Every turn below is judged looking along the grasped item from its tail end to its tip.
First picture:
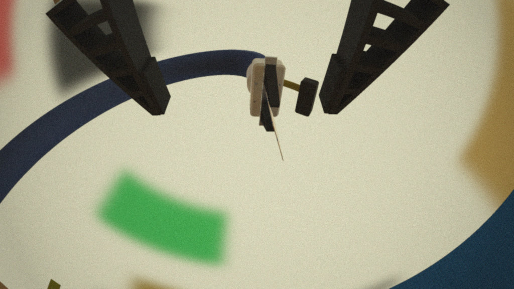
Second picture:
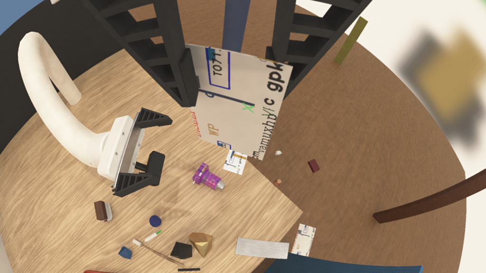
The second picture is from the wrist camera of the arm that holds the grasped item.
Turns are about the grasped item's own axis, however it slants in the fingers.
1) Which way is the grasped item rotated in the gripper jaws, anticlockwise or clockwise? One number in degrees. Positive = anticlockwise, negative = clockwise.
-20
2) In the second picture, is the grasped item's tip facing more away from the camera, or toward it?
away
